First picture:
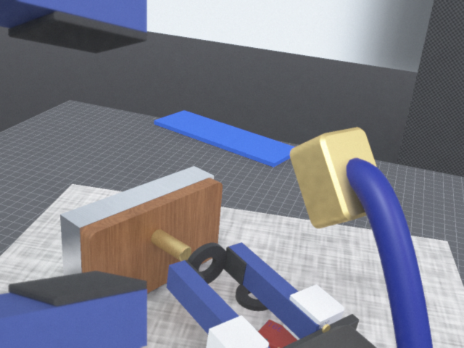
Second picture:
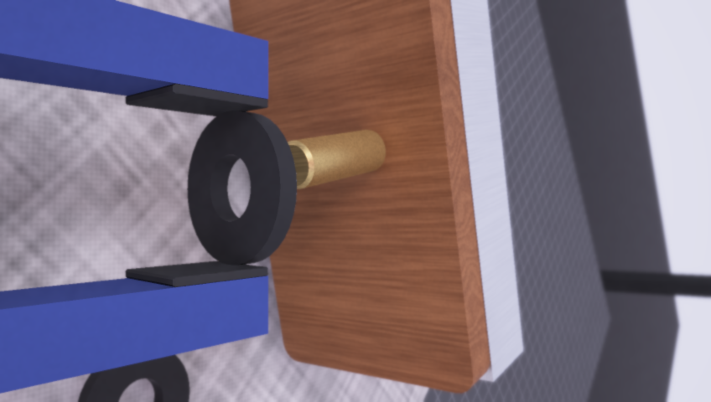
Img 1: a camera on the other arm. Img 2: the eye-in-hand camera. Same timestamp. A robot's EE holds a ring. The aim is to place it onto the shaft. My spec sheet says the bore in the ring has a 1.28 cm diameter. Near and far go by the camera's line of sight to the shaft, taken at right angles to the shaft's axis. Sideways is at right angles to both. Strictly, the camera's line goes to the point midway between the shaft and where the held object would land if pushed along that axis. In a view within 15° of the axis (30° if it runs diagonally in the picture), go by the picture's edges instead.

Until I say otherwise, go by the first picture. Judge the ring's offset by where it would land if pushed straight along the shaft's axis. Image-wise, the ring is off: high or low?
High

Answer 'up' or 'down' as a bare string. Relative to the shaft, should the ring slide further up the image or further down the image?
down

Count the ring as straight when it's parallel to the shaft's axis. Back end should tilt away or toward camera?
away

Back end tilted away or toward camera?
toward

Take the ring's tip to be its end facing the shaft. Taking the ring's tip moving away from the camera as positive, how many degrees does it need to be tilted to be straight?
-5°

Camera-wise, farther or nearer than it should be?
Farther

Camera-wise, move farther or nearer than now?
Nearer

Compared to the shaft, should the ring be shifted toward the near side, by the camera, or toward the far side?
Toward the near side, 3 mm.

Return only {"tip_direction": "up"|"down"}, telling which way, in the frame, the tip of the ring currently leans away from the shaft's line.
{"tip_direction": "up"}
